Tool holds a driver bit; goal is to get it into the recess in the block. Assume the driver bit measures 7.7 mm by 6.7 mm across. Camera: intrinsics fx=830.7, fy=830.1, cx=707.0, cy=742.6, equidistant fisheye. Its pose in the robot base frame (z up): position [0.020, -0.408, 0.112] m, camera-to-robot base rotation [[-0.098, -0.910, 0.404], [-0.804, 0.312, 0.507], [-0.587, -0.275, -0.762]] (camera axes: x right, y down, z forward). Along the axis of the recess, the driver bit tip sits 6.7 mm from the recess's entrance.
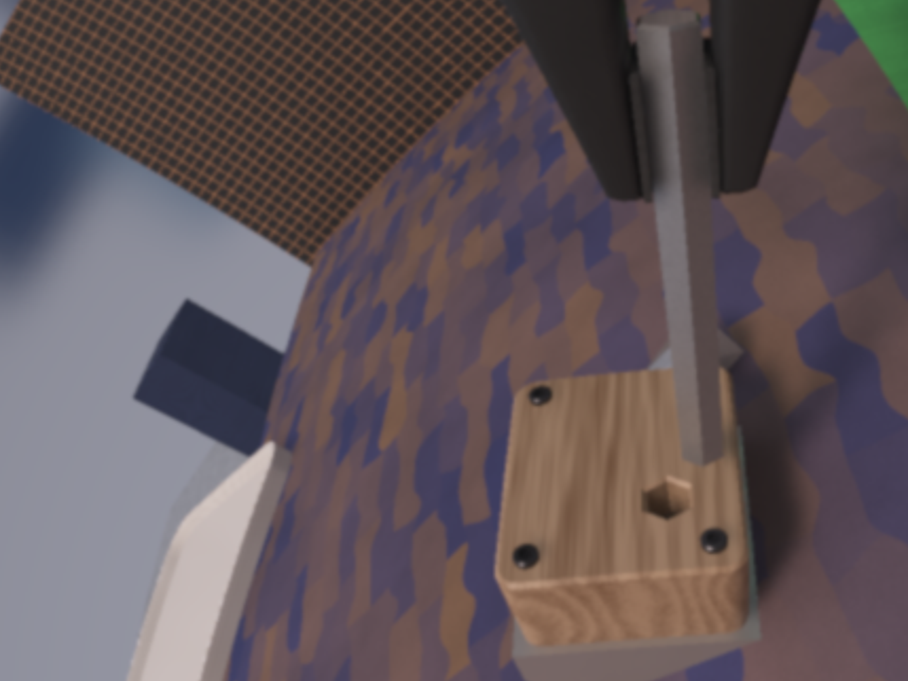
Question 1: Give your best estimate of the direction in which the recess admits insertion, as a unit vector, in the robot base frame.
[0.03, 0.55, -0.83]

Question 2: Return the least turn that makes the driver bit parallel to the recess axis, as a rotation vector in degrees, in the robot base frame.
[0, 0, 0]

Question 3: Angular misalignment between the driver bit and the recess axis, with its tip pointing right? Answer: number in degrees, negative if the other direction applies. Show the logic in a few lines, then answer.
Tip at [702, 451]
50 mm back along its center line: [681, 187]
If it were straight, that would be at [682, 186]
The difference has a component of 0.4 px left
At about 8.42 px/mm, that's 0.4 / 8.42 = 0.0 mm
Its back end leans asin(0.0 / 50) = 0° that way
So: 0

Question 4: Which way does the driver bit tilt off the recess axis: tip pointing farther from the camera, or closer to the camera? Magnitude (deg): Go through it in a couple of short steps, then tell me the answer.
If it were straight, the driver bit would be seen about 42° from end-on
It's seen about 42° from end-on
Its back end leans 42 - 42 = 0°
So: 0°

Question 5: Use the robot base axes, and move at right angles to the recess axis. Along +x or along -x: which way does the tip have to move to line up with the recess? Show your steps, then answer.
Move right ≈ -6.6 mm, along [-0.01, -0.83, -0.55]
Move farther from the camera ≈ -3.7 mm, along [1.00, -0.02, 0.02]
x: -6.6 × -0.01 + -3.7 × 1.0 = -3.6 mm
So: -x

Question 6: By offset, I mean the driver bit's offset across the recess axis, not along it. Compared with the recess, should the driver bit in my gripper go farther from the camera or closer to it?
It should go closer to the camera.

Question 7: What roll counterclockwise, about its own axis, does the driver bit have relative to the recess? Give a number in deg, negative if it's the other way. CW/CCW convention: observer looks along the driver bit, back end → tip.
0

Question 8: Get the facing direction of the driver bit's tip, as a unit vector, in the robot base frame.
[0.04, 0.55, -0.83]

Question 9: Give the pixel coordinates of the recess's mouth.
[667, 497]
